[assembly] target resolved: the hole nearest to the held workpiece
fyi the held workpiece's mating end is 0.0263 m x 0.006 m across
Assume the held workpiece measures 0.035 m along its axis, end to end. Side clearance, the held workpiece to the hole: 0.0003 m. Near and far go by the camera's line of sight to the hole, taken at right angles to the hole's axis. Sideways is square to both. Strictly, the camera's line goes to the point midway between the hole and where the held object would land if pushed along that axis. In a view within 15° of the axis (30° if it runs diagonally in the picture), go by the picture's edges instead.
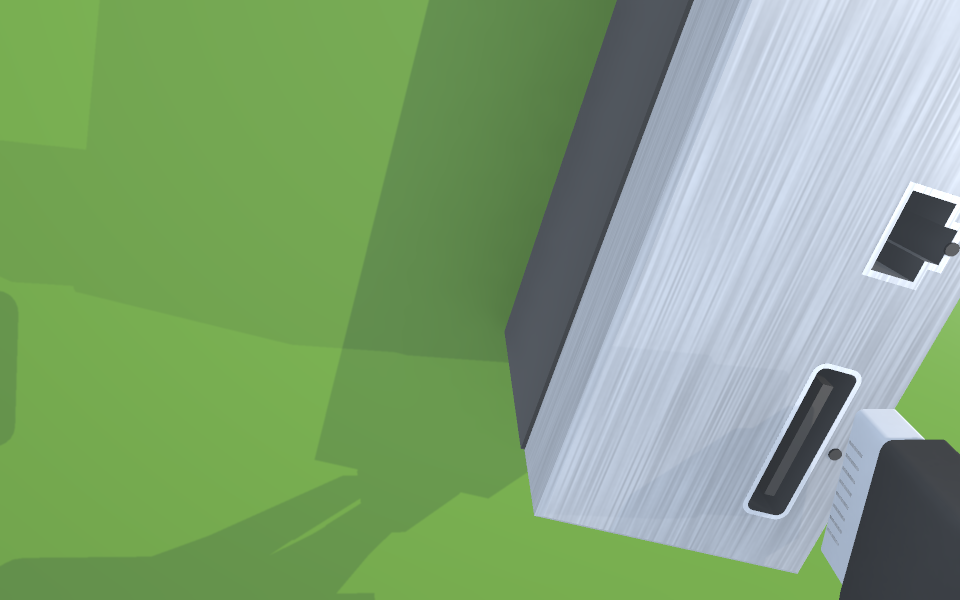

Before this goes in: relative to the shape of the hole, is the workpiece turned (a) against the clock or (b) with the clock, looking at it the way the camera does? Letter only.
a

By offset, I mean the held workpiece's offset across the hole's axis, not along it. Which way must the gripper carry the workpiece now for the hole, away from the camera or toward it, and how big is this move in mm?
Toward the camera, 4.6 mm.

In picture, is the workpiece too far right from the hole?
Yes

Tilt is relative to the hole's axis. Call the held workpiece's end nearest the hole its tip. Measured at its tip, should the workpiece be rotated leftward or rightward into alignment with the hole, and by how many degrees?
Leftward, 2.0°

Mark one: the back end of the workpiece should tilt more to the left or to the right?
right
